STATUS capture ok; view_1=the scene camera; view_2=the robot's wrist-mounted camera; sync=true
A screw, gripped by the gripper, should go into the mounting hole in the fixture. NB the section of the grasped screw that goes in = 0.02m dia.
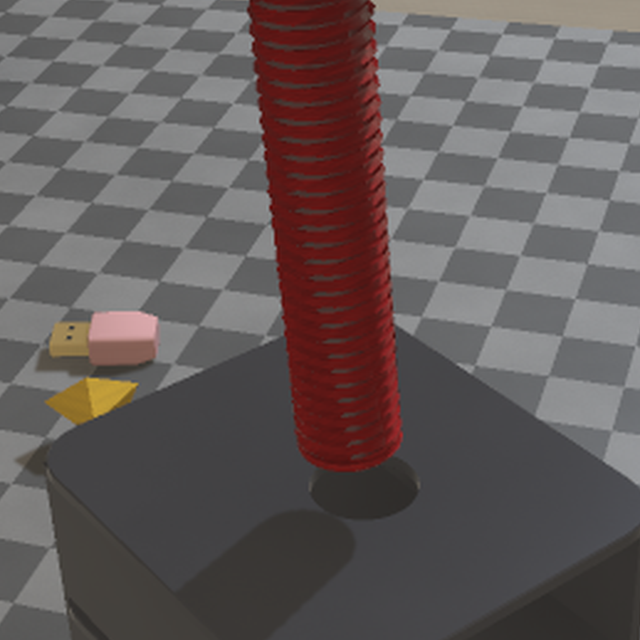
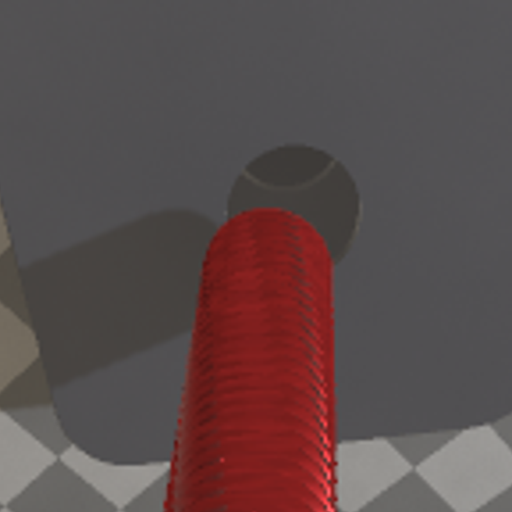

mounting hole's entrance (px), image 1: [364, 484]
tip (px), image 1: [349, 441]
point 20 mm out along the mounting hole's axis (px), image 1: [362, 399]
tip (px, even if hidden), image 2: [267, 270]
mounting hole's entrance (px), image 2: [293, 215]
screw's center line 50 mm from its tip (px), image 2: [255, 449]
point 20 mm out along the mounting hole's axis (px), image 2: [298, 271]
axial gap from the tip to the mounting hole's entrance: 13.9 mm
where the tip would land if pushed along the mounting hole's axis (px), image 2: [265, 232]
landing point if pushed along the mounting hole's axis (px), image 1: [351, 499]
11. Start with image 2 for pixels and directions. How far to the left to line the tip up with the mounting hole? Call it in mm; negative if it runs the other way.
-4.6
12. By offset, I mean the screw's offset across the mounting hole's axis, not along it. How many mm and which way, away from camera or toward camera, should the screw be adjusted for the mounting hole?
2.1 mm toward the camera.
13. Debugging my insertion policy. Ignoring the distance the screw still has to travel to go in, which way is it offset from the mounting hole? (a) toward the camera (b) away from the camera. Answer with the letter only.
b
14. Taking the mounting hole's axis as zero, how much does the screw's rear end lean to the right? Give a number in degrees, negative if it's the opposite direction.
-3
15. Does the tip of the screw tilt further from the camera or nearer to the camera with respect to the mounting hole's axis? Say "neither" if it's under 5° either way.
neither
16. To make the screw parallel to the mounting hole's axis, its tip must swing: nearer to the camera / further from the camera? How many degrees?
0°
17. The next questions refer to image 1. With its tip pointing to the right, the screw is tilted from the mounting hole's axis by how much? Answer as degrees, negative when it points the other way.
+3
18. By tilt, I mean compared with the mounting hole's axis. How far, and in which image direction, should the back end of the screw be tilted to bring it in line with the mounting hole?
3° to the right
